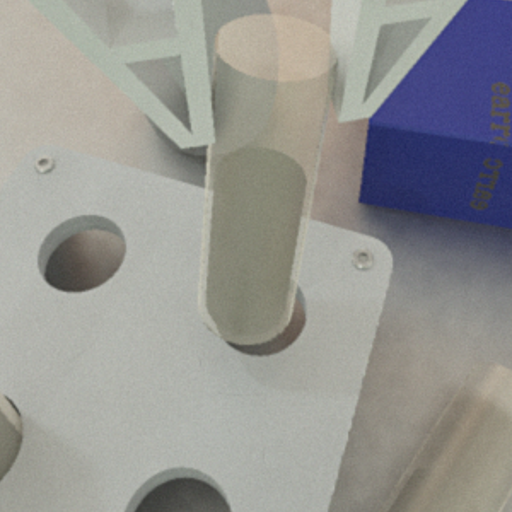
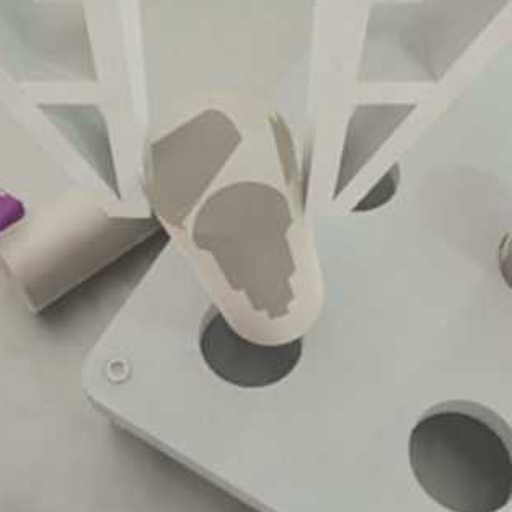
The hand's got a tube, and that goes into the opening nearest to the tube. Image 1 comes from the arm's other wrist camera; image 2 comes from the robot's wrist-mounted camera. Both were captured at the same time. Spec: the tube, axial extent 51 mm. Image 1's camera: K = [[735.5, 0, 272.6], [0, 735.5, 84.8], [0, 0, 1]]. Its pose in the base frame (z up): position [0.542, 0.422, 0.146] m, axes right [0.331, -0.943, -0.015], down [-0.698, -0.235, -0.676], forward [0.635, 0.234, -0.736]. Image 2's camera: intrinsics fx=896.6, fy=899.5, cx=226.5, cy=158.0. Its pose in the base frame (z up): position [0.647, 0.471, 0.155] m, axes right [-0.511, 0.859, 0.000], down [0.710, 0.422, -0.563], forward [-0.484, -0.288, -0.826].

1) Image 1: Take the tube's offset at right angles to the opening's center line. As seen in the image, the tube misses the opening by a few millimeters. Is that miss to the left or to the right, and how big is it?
To the left, 2.6 mm

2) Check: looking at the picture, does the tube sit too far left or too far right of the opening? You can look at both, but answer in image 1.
Too far left

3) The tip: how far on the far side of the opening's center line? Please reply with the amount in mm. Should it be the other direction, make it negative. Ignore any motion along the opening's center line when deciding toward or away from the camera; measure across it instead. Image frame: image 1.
-3.4

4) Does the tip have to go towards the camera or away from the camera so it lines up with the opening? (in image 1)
away

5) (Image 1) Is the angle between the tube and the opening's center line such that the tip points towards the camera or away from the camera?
towards

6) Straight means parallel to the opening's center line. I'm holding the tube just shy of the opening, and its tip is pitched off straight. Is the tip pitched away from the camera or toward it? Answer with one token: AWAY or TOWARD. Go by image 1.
TOWARD
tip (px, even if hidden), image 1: (245, 307)
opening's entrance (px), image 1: (260, 310)
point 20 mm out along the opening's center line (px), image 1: (257, 252)
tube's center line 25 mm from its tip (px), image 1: (258, 198)
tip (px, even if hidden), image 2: (271, 294)
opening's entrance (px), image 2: (251, 336)
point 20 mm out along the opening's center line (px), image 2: (254, 278)
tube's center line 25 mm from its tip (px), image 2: (250, 242)
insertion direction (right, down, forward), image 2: [0.00, 0.56, 0.83]
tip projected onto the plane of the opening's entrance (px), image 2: (269, 318)
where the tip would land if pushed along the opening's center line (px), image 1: (247, 329)
